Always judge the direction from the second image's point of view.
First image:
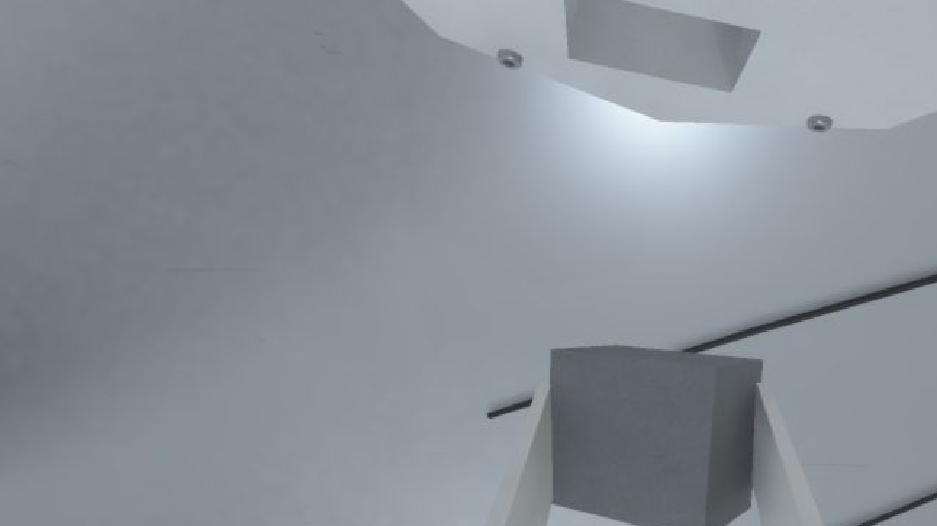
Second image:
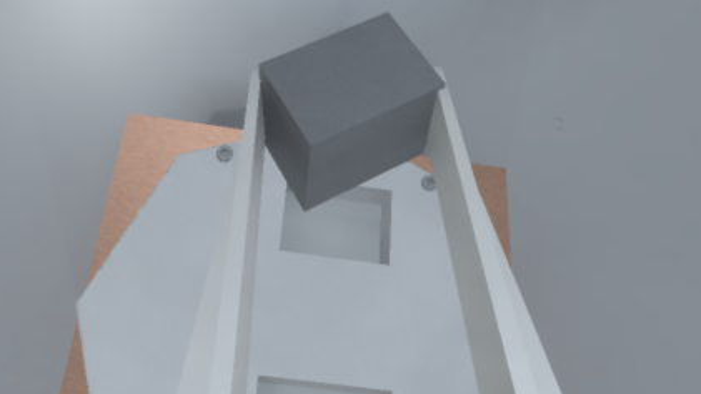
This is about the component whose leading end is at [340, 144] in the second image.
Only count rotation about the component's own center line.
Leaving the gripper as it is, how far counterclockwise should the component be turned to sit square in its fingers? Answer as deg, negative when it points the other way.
-29
